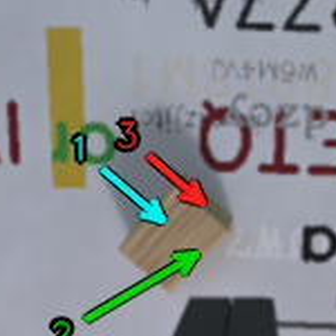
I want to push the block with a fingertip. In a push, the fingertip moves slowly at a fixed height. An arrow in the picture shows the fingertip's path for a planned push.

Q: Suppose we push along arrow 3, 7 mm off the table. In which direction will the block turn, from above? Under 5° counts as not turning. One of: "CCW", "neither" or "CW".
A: CW
